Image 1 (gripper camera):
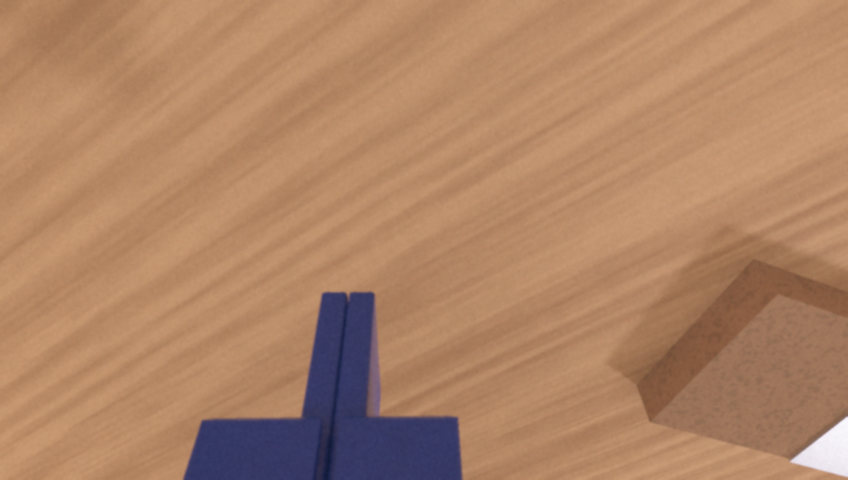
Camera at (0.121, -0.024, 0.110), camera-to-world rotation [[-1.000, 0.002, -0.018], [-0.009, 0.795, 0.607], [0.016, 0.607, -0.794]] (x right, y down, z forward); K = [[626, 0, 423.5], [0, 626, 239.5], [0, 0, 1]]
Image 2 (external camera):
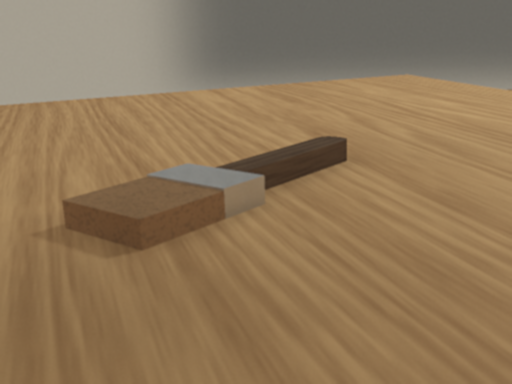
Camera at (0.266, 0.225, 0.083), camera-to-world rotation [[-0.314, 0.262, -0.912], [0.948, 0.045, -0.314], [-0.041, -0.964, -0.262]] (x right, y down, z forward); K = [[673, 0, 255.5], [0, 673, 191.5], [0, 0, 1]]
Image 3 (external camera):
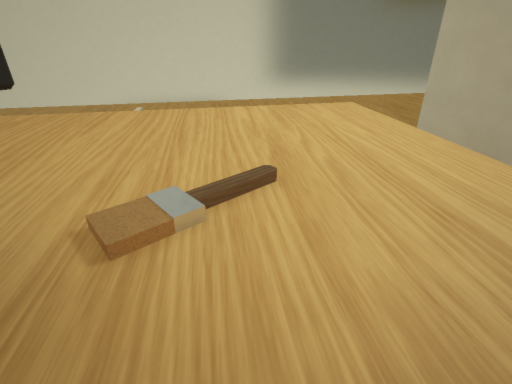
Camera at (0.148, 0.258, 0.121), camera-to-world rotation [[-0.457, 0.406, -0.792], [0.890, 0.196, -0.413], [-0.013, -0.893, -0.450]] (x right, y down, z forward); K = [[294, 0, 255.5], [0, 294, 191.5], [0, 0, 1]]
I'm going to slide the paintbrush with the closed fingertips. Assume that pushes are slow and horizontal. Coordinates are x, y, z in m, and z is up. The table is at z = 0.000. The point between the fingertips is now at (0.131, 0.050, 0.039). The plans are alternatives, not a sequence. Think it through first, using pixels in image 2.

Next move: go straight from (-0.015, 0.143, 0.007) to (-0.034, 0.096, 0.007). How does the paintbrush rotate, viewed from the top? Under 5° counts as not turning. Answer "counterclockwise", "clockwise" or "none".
Center of mass: (218, 185)
Path: (286, 184) to (205, 170)
Looking along the push, its line passes 0.016 m right of the center of mass.
Pushing on the right turns it counterclockwise.
Answer: counterclockwise

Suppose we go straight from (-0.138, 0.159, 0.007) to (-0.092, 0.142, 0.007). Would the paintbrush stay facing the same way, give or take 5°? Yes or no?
Center of mass: (218, 185)
Path: (368, 134) to (324, 149)
The line of the push goes through the center of mass.
That leaves almost no lever to turn it.
Answer: Yes

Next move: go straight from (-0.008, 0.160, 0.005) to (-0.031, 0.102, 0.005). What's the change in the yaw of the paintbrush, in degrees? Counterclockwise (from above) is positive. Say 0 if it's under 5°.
Center of mass: (218, 185)
Path: (320, 193) to (216, 175)
Looking along the push, its line passes 0.016 m right of the center of mass.
Pushing on the right turns it counterclockwise.
Answer: 28
